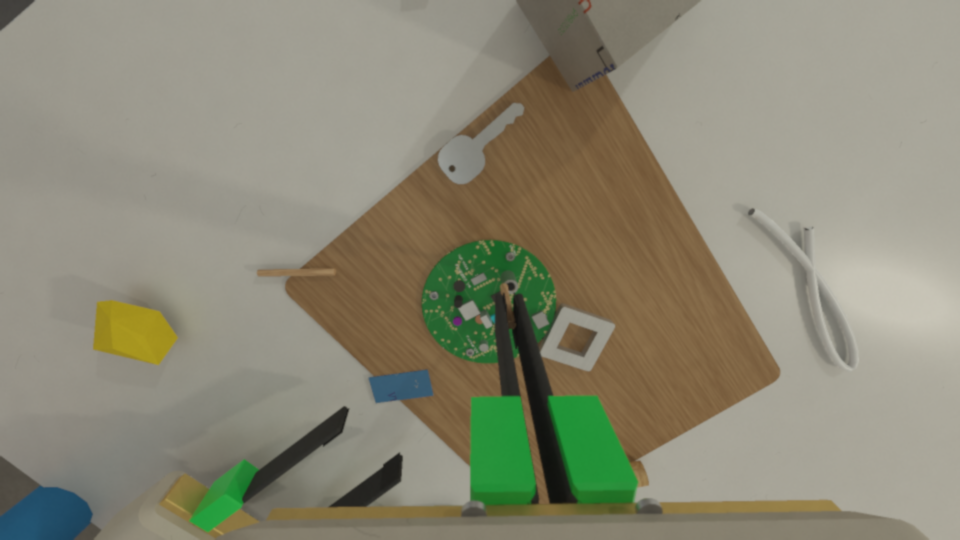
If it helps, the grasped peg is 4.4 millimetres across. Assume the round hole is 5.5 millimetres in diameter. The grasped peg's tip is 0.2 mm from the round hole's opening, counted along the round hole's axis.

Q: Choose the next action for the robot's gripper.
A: Shift the grasped peg 3.7 mm right and 1.4 mm away from the camera. Then guide it straight in.
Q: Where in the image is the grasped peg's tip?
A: [503, 286]
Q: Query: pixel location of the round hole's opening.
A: [510, 287]
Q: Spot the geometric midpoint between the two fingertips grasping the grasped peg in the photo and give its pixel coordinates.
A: [508, 312]
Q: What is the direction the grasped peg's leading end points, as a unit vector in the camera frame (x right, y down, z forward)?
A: [-0.01, -0.34, 0.94]
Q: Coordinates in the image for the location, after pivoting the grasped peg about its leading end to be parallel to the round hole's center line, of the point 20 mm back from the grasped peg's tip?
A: [506, 300]
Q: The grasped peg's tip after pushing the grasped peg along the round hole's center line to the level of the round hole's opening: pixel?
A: [503, 286]
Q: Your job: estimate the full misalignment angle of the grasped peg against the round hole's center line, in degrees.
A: 1
